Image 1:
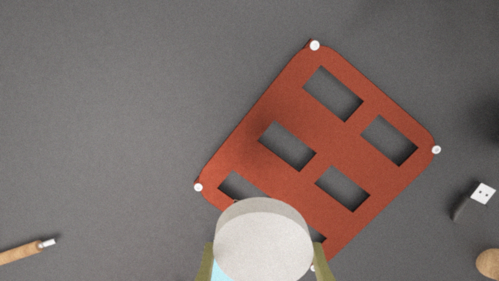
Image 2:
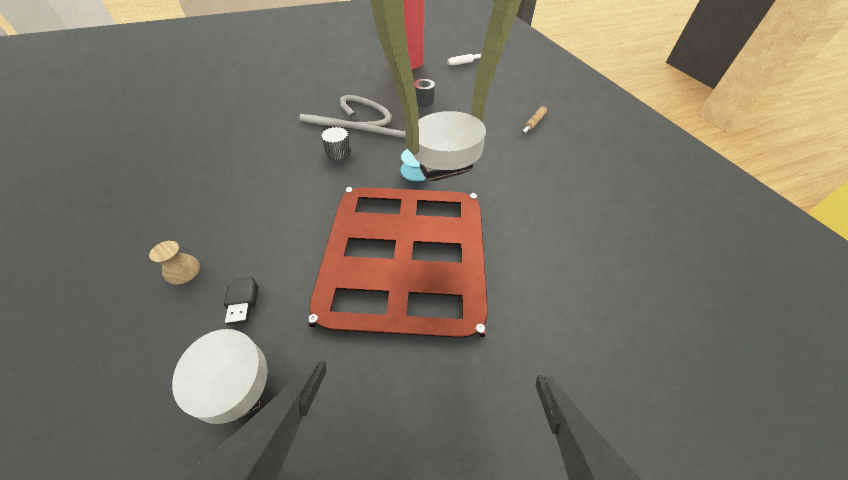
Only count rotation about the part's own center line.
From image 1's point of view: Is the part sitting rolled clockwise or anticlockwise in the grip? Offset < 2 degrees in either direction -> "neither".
Clockwise

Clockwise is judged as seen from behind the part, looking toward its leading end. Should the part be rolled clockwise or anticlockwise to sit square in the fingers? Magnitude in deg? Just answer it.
14 degrees anticlockwise

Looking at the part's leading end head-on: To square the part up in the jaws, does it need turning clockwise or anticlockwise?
Clockwise

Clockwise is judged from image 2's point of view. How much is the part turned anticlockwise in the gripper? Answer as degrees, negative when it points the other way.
-14

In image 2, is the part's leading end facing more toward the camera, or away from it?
Away
